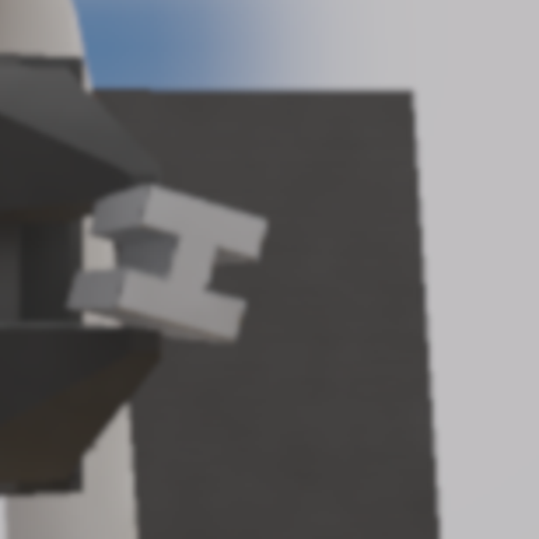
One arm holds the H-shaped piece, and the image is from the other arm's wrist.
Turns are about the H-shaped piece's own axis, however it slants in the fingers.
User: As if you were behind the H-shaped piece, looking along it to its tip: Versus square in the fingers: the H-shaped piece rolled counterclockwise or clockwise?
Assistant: Counterclockwise
